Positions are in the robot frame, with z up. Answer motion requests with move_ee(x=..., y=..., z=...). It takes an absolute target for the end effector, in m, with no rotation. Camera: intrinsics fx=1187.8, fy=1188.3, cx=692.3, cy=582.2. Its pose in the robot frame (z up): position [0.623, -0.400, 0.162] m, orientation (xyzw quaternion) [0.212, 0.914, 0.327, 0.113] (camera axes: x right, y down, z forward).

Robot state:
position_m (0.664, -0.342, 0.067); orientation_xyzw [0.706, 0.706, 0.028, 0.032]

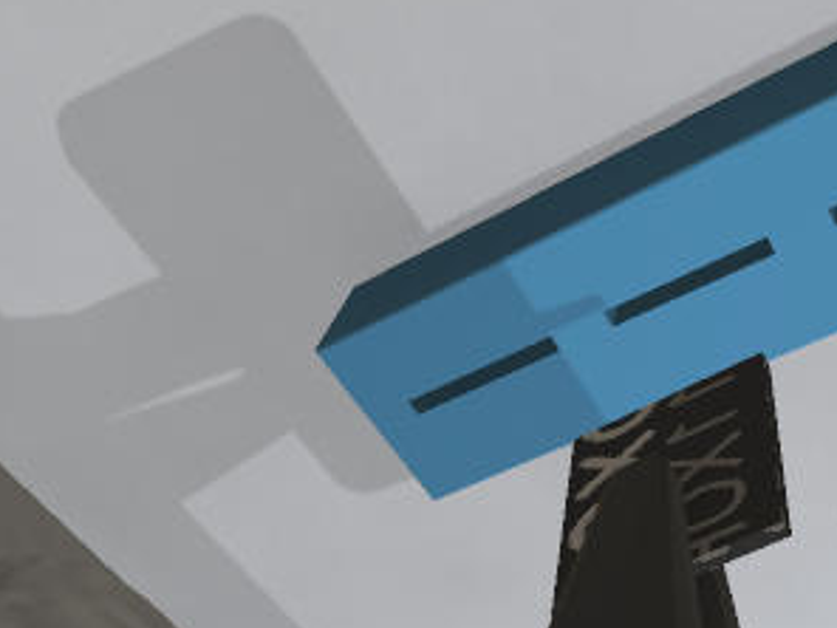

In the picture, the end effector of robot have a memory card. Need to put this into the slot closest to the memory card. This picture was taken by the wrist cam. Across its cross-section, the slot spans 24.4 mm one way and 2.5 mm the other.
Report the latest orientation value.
[0.706, 0.706, 0.028, 0.032]
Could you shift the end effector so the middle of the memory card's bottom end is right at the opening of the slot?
move_ee(x=0.664, y=-0.342, z=0.037)
